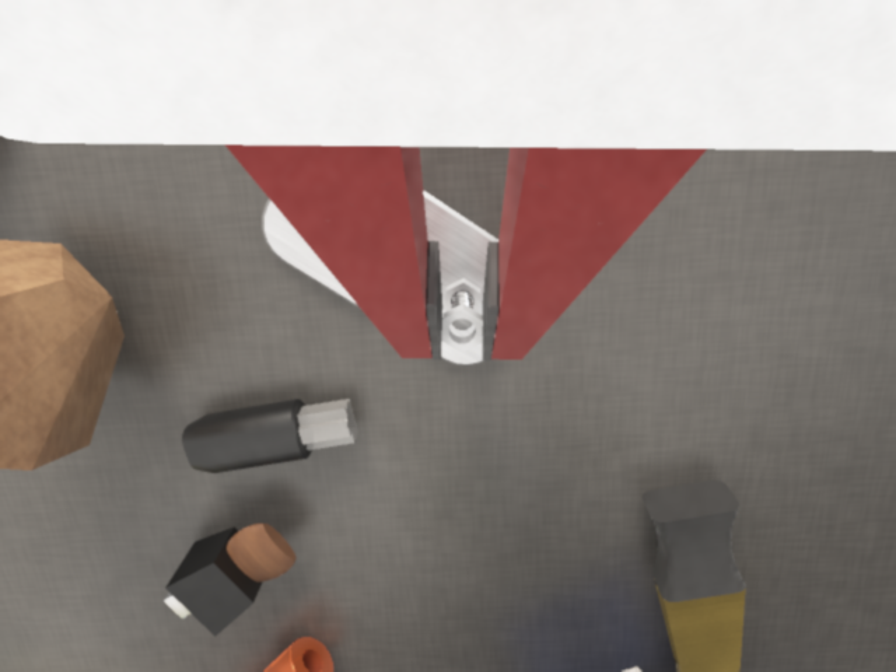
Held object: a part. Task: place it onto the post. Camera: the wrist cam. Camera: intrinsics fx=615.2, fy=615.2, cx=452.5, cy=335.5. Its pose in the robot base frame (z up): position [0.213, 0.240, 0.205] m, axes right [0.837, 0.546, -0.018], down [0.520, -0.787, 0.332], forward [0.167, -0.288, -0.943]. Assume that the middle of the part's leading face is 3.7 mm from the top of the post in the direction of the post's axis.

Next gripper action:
It's lined up and straight, so guide it straight on.

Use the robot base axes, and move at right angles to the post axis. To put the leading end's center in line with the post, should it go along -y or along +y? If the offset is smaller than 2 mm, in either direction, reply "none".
none

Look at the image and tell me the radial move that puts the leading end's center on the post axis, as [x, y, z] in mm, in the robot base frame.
[0.0, 0.0, 0.0]

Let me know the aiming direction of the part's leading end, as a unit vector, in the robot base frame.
[0.00, 0.00, -1.00]

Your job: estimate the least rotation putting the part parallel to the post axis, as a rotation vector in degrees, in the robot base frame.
[0, 0, 0]

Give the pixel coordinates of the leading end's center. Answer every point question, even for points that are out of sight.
(462, 324)

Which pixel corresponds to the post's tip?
(462, 319)

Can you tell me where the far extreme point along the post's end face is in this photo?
(462, 330)

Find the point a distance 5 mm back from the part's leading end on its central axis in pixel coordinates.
(462, 331)

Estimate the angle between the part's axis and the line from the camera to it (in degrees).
18°

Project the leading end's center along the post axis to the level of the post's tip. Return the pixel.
(462, 319)

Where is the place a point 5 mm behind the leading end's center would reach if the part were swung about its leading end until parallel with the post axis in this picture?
(462, 331)
